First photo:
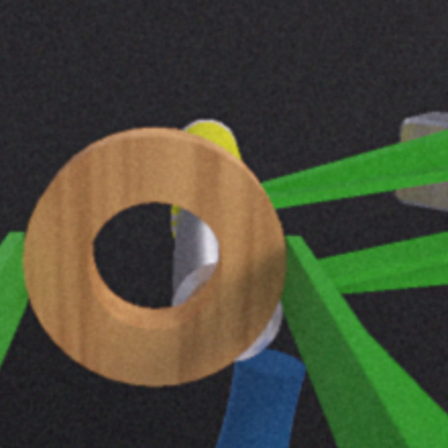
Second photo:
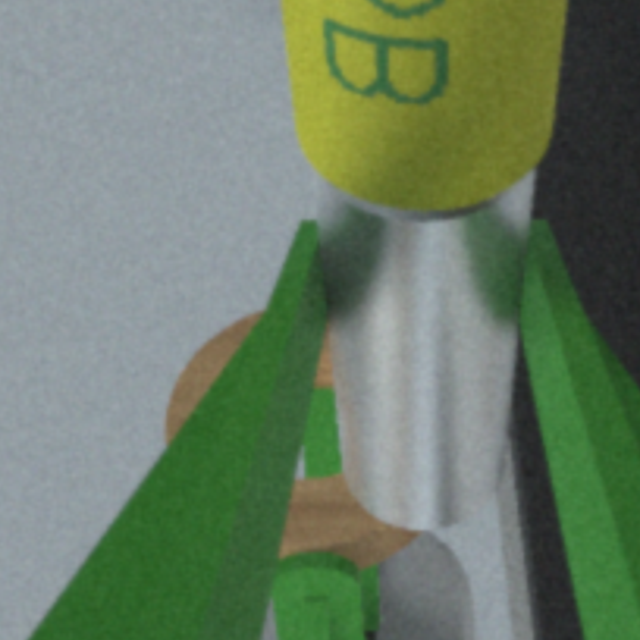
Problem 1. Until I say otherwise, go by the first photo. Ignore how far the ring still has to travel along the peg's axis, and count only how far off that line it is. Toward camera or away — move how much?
16.0 mm away from the camera.
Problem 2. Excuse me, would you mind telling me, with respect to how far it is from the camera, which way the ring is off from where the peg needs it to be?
Too near the camera
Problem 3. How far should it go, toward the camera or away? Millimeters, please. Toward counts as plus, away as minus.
-16.0 mm
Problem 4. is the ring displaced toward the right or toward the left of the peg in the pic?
toward the left
